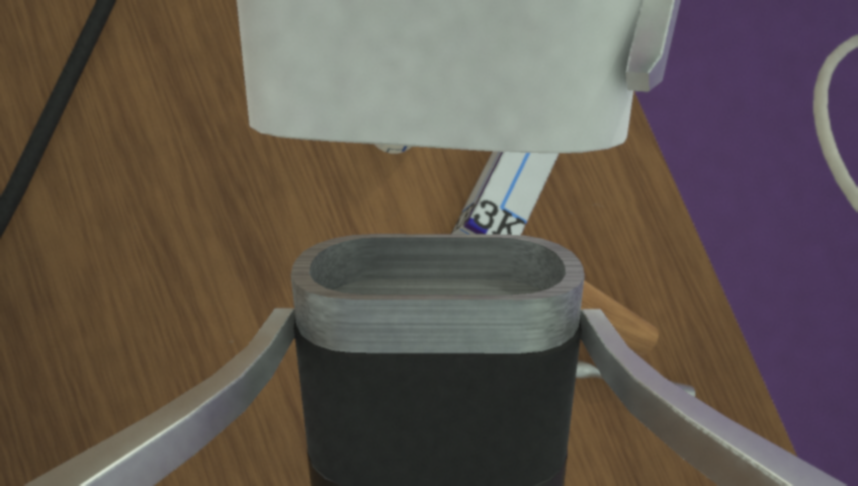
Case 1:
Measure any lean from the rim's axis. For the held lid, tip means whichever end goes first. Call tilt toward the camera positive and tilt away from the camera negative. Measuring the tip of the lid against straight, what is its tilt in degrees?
+2°
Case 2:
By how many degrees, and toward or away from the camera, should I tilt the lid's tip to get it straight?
2 degrees, away from the camera.
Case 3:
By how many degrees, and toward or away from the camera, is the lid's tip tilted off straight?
2 degrees, toward the camera.
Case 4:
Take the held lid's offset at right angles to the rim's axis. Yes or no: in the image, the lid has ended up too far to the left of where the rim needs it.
Yes
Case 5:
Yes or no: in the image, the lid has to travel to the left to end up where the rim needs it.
No
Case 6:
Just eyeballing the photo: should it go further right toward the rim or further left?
It should go further right.
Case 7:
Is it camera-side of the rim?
Yes.
